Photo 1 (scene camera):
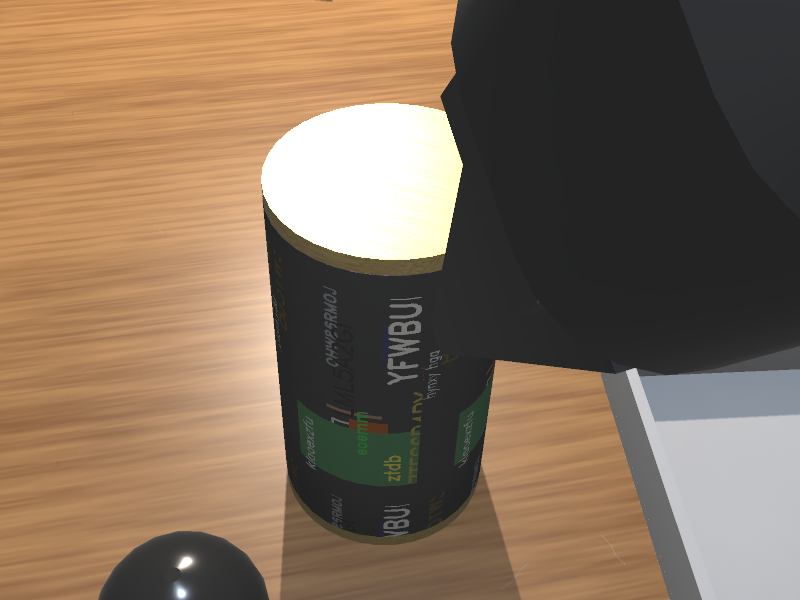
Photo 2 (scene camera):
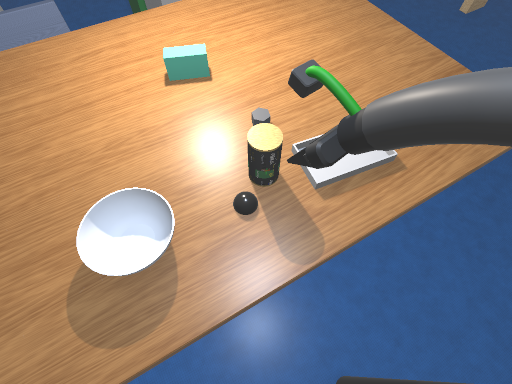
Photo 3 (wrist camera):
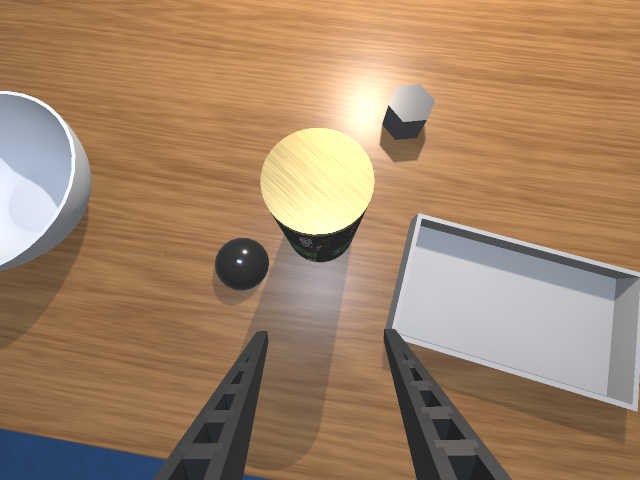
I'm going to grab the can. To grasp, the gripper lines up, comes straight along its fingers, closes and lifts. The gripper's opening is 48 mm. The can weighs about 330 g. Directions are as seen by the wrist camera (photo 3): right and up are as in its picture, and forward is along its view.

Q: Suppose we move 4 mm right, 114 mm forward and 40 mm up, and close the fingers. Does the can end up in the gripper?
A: No.

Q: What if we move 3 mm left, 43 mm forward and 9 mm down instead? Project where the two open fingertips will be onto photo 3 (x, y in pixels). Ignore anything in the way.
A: (276, 325) and (361, 324)

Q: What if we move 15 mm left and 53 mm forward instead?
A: (259, 306) and (338, 304)

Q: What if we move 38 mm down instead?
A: (268, 426) and (383, 425)
